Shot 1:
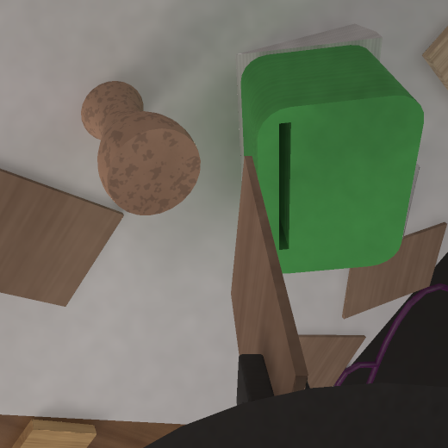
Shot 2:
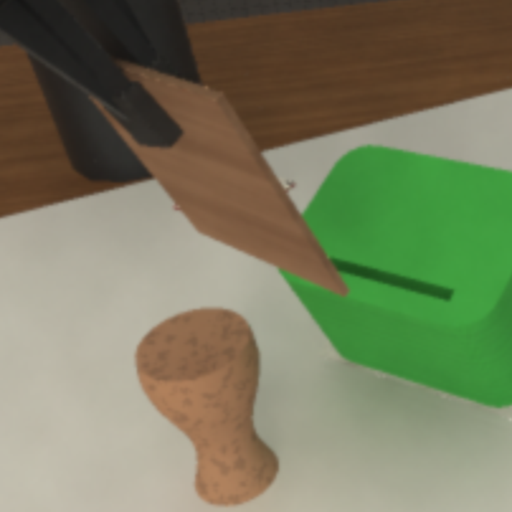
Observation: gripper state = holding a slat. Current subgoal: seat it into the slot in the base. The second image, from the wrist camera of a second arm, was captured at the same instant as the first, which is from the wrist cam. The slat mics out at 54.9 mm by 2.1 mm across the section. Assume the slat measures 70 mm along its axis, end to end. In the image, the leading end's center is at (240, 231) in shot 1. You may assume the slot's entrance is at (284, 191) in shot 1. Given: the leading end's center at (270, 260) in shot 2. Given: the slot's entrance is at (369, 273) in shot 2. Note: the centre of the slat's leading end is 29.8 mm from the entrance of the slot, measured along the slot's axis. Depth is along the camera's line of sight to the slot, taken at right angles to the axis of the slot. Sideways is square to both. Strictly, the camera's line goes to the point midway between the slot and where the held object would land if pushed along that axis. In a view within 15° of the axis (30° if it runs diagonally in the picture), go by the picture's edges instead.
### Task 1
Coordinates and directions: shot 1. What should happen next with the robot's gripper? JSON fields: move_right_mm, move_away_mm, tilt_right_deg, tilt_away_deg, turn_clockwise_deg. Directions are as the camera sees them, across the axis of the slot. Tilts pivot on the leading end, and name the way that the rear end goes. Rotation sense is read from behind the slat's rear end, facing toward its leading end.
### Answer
{"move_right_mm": 17.4, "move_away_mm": 11.8, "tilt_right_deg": 0, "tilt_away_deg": 0, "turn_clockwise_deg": -7}

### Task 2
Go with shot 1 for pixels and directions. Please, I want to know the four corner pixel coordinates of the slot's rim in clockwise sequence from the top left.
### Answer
(279, 123), (291, 122), (288, 249), (278, 249)

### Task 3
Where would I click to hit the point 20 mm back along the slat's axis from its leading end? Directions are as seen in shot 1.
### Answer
(248, 277)

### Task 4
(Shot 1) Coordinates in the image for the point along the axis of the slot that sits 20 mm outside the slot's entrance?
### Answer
(295, 226)

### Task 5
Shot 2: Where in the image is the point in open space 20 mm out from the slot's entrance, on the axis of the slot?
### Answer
(344, 232)

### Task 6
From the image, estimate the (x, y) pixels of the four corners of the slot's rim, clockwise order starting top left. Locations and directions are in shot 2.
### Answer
(296, 247), (455, 290), (449, 301), (290, 258)

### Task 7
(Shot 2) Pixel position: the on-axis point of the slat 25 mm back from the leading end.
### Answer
(227, 201)

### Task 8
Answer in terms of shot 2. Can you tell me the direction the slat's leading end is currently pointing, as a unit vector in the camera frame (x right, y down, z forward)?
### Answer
[0.26, 0.58, 0.77]

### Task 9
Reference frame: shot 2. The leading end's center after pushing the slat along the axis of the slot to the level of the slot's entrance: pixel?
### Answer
(313, 319)

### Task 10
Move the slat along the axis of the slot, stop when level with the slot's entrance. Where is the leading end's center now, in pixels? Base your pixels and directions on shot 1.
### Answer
(230, 178)
